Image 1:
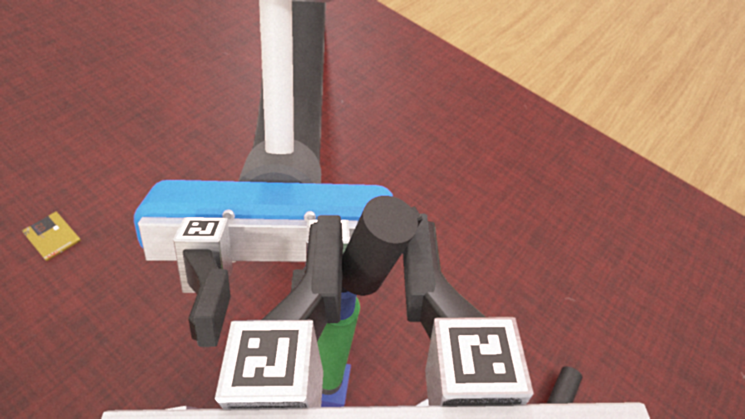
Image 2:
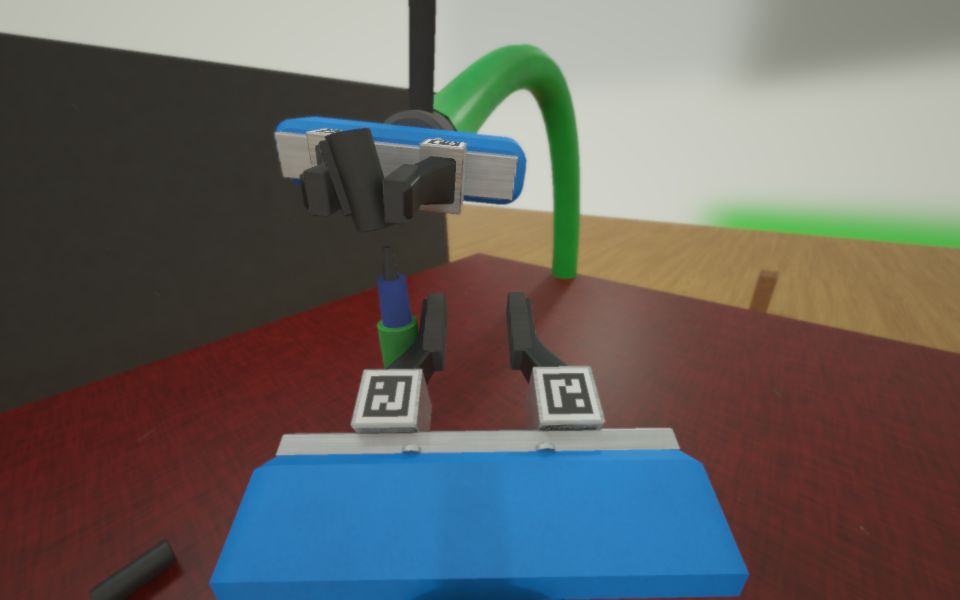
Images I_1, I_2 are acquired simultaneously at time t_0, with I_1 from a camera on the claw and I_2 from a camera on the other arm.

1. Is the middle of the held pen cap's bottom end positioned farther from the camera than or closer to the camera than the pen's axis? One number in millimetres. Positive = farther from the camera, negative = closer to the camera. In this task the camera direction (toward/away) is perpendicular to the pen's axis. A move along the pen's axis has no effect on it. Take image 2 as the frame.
5.5
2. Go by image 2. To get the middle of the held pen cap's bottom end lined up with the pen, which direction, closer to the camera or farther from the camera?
closer
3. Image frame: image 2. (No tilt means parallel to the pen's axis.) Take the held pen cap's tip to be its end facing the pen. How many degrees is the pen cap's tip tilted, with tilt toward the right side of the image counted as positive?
9°
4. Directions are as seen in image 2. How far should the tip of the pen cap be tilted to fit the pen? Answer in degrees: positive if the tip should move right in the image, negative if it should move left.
-9°
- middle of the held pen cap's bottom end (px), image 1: (359, 274)
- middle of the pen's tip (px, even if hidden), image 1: (345, 269)
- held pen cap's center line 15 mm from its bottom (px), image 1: (374, 248)
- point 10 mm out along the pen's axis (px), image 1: (348, 253)
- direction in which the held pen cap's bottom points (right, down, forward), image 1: [-0.28, 0.55, 0.79]
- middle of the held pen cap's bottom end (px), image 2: (377, 226)
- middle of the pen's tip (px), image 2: (386, 246)
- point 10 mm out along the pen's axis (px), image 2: (382, 216)
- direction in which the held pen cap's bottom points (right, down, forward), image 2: [0.19, 0.90, 0.39]
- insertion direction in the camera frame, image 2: [0.03, 0.92, 0.39]
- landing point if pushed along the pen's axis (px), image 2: (379, 243)
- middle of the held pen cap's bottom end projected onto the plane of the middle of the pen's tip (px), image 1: (358, 283)
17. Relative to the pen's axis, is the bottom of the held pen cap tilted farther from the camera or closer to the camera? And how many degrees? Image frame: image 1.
2 deg closer
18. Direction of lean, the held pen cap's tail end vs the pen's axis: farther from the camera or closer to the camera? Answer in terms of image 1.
farther
